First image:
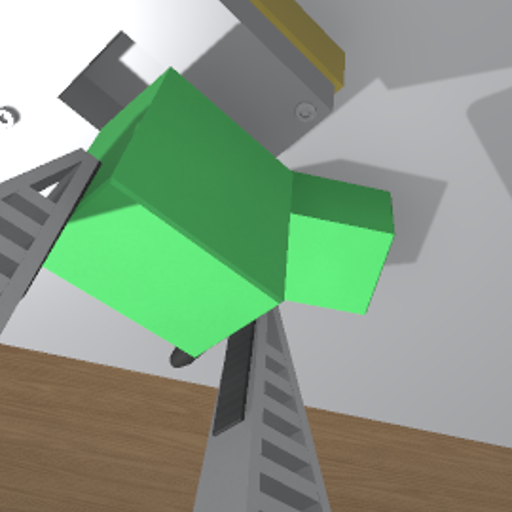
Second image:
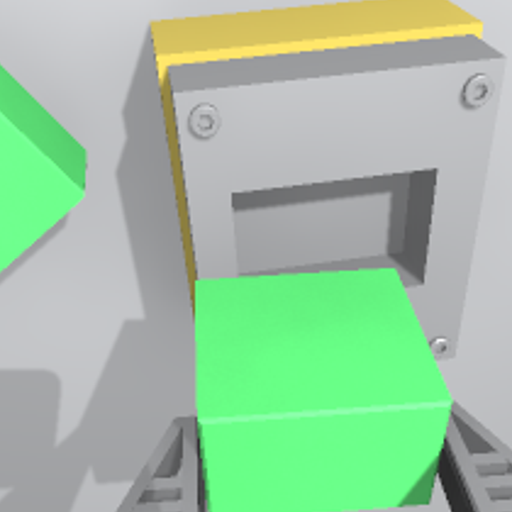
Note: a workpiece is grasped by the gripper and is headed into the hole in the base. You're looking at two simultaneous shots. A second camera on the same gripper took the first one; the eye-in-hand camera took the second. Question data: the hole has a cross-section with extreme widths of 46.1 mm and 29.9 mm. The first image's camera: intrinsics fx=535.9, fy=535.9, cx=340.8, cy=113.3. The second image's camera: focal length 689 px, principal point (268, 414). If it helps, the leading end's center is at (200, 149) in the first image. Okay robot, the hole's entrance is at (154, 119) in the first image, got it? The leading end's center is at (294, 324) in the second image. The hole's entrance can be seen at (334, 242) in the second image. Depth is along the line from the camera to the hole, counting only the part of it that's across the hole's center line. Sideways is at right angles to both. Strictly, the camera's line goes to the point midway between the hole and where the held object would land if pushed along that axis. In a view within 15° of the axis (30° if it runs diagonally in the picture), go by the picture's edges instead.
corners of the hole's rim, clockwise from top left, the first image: (121, 29), (247, 141), (182, 196), (56, 97)
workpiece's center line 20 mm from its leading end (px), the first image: (184, 198)
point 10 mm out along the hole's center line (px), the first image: (142, 137)
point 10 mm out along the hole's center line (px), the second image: (345, 264)
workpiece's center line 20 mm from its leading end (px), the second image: (305, 380)
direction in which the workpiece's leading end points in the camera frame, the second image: [-0.09, -0.67, 0.73]
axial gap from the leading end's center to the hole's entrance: 14 mm
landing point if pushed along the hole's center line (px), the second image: (283, 291)
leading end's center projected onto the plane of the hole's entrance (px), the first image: (212, 125)

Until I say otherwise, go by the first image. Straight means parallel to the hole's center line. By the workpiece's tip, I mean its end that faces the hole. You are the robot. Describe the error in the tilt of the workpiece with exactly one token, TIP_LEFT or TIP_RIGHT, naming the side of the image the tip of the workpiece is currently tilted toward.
TIP_LEFT

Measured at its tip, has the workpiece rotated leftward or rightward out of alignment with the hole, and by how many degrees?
Leftward, 4°

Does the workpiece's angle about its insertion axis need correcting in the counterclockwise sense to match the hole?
Yes.

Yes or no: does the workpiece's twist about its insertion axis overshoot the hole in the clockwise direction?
Yes

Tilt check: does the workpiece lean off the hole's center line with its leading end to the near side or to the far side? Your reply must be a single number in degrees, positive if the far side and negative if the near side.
-1

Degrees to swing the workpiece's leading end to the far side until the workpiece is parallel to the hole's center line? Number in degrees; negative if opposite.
1

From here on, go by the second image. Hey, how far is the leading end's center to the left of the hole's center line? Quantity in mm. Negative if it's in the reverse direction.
15
